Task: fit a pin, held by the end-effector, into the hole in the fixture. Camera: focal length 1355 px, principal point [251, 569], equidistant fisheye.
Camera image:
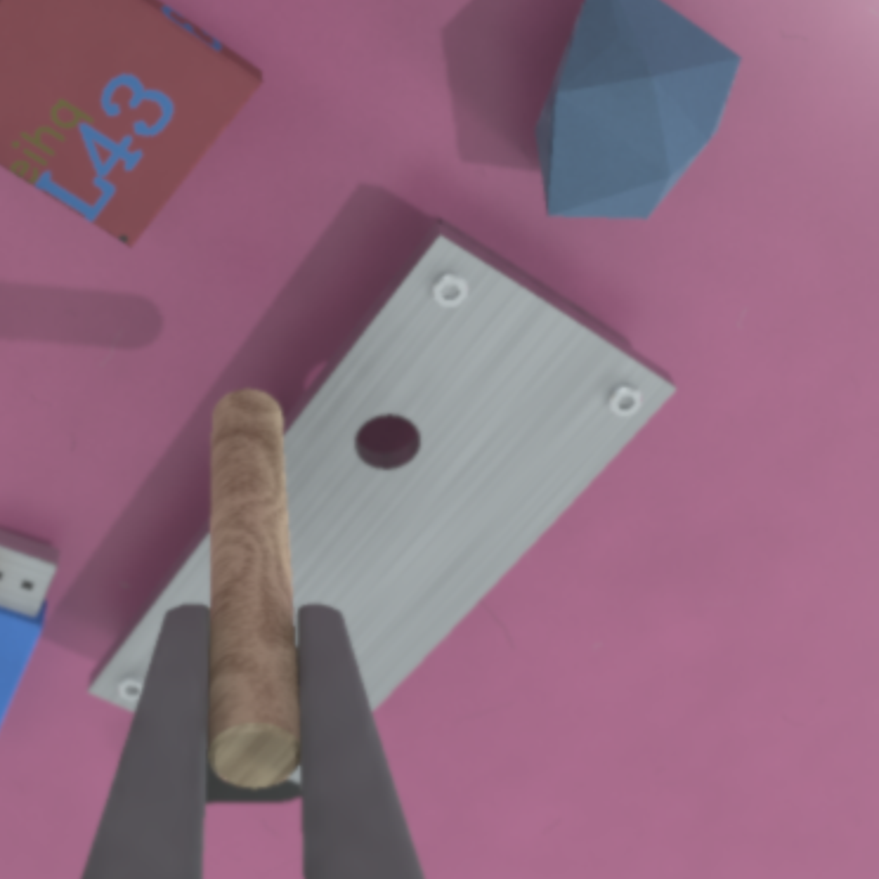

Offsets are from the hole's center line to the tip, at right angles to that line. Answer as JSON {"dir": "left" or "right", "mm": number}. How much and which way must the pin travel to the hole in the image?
{"dir": "right", "mm": 18.9}
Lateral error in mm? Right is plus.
-18.9 mm
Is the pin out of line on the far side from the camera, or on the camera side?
On the camera side, 11.7 mm.
